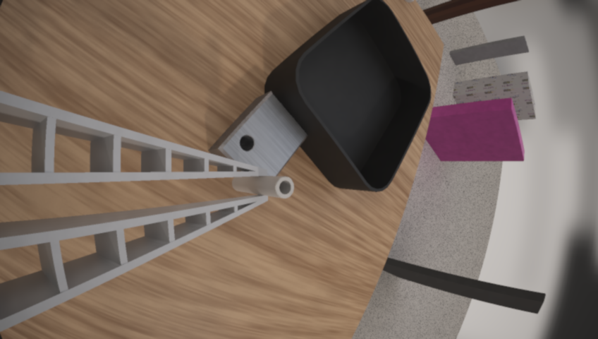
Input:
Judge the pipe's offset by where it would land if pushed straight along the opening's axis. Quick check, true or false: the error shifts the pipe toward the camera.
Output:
True
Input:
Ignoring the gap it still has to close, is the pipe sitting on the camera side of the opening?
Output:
Yes
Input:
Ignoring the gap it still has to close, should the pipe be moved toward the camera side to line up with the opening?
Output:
No
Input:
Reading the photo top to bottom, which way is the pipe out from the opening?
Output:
Toward the bottom
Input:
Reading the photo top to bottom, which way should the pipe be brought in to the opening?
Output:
Toward the top
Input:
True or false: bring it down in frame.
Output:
False
